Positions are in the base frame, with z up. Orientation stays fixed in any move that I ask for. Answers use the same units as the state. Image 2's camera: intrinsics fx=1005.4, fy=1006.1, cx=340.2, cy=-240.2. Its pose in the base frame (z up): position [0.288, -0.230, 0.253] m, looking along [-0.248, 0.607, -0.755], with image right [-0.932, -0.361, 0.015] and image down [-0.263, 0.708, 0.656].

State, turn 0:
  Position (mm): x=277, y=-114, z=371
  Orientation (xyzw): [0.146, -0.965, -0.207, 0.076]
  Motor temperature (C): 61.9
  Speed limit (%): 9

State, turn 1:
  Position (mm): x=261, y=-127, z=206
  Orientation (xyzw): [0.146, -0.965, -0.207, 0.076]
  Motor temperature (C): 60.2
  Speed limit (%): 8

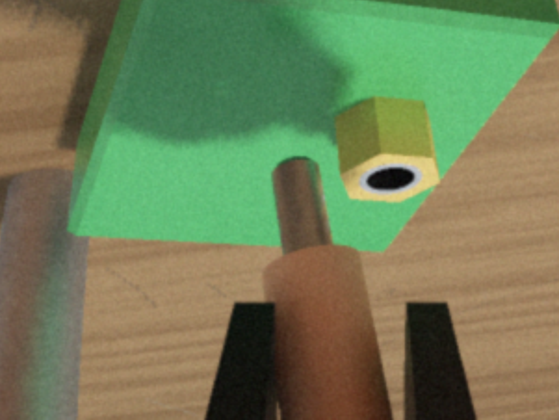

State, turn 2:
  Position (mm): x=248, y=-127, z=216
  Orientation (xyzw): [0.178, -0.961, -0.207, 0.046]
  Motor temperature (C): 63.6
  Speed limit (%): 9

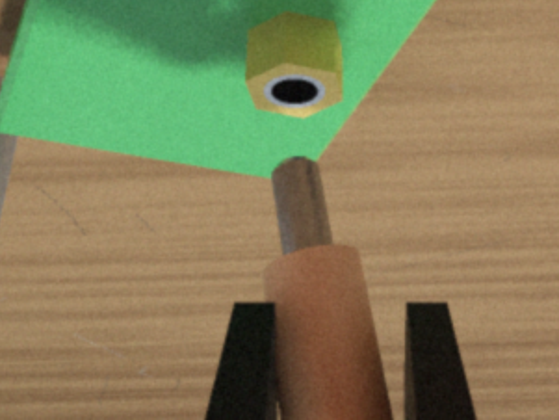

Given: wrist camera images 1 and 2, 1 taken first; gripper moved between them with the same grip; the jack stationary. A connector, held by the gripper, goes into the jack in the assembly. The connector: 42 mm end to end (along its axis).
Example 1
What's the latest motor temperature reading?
63.6 C
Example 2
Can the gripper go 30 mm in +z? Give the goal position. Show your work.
Now at x=248, y=-127, z=216
Move by x=0, y=0, z=30
x: 248 + 0 = 248
y: -127 + 0 = -127
z: 216 + 30 = 246
Answer: x=248, y=-127, z=246
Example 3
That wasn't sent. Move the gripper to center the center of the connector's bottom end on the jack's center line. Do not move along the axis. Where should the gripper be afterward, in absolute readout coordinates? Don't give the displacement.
x=247, y=-123, z=216
